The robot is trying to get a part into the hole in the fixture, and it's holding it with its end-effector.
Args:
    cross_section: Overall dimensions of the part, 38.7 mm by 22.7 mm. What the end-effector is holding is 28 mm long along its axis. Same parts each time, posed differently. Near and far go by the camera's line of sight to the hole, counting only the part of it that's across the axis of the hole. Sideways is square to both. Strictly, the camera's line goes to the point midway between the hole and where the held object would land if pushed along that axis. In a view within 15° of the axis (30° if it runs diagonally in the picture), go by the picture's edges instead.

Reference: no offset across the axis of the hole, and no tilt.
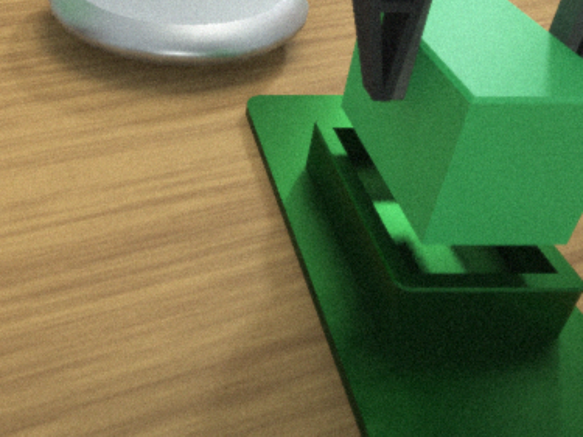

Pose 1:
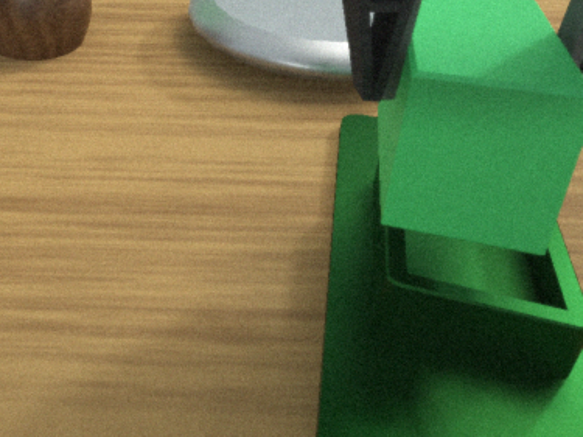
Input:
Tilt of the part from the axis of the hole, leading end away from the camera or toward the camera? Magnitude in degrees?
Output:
Toward, 2°
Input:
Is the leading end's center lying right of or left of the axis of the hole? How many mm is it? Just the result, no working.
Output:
Left, 6 mm

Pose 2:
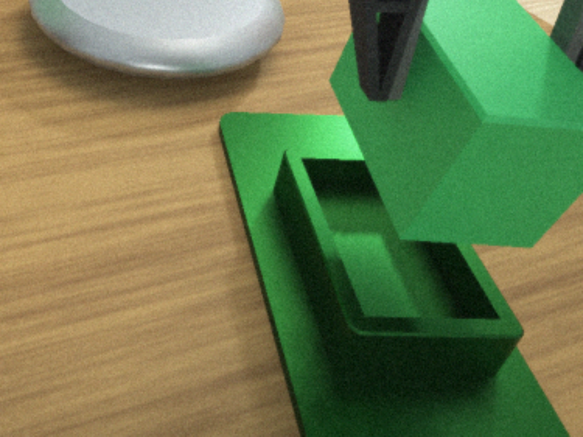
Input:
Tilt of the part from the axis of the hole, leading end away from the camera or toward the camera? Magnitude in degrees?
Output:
Away, 2°

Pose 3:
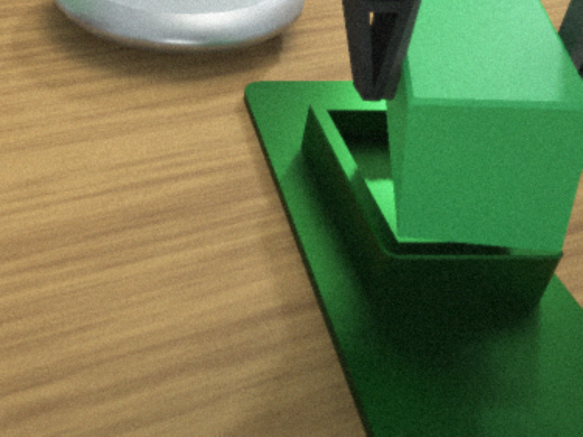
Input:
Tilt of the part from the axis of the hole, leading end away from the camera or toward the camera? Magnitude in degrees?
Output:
Away, 6°
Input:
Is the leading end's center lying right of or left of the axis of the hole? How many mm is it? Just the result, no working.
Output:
Right, 6 mm

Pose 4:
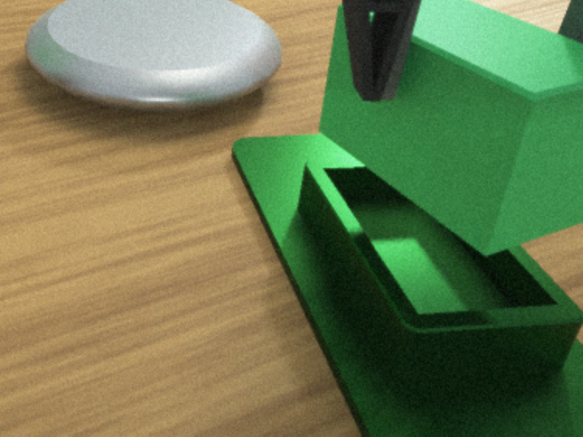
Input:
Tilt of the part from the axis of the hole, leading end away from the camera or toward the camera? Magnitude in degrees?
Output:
Toward, 1°
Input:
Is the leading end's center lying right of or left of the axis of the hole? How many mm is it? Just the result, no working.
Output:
0 mm

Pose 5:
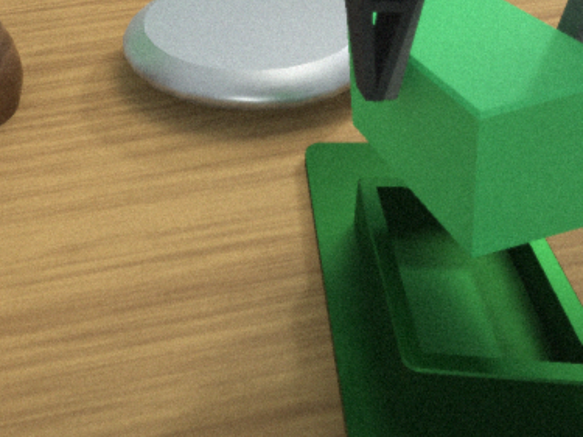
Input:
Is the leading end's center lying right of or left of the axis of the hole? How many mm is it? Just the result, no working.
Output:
Left, 3 mm

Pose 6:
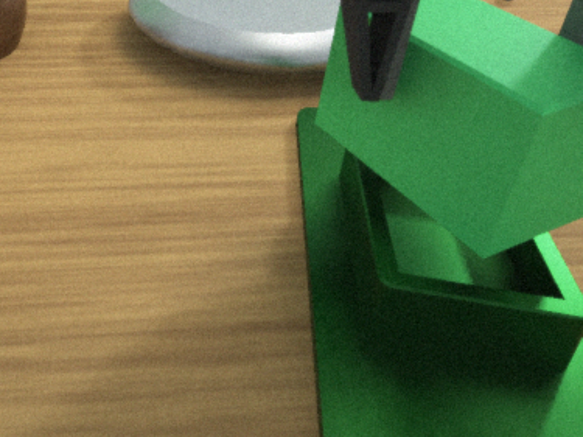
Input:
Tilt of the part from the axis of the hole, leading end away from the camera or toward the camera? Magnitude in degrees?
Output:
Away, 3°
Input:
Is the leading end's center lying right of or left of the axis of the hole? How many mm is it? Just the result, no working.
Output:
Left, 4 mm

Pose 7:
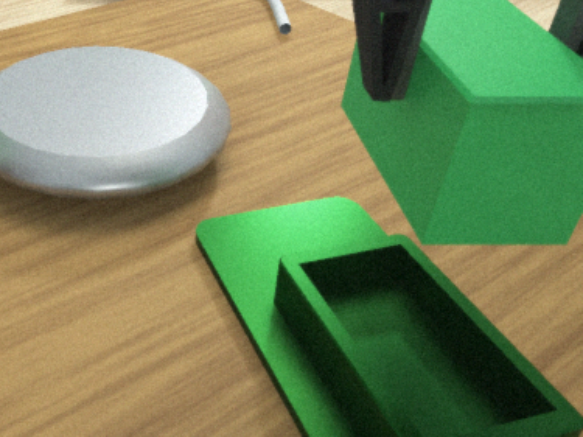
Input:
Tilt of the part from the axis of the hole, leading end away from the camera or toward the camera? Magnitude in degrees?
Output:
Away, 2°
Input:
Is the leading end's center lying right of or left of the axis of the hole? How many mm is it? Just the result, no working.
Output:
Left, 3 mm
